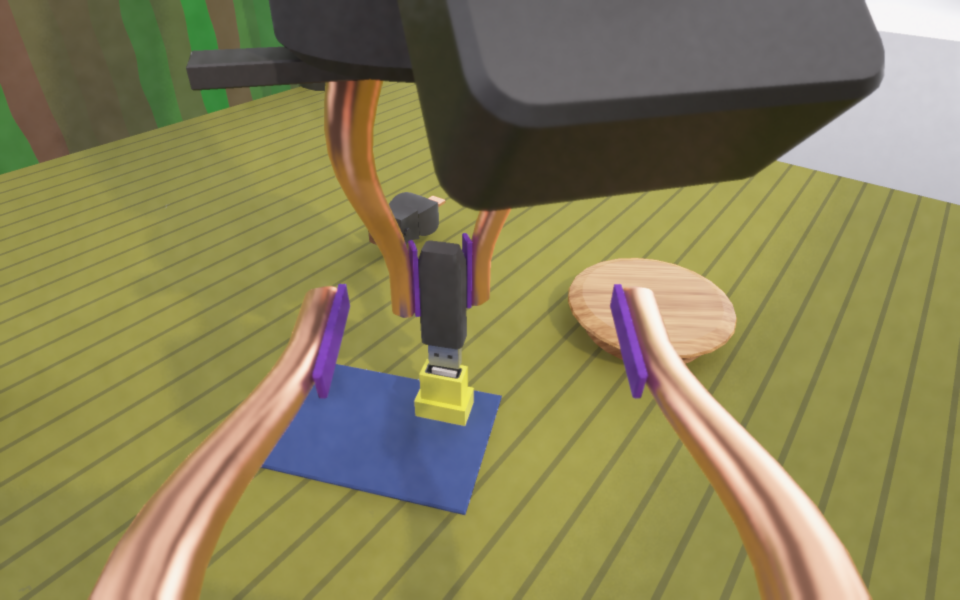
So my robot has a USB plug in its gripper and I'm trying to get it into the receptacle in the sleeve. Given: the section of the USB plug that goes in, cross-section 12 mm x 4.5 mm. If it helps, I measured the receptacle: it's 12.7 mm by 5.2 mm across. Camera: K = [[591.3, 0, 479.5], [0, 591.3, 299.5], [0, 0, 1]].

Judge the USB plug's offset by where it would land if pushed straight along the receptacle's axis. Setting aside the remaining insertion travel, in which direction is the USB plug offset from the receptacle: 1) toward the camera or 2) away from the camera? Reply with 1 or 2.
2
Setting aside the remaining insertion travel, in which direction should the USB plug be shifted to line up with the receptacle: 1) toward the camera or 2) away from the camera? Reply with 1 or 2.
1
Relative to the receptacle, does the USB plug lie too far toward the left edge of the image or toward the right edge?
It lies too far toward the right edge.
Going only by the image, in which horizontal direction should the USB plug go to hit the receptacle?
Leftward
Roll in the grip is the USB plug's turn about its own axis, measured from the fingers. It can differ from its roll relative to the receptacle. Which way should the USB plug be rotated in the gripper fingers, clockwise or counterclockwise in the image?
Counterclockwise
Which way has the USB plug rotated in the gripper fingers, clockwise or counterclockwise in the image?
Clockwise
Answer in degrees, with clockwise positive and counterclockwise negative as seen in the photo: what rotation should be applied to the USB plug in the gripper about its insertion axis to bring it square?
-29.9°
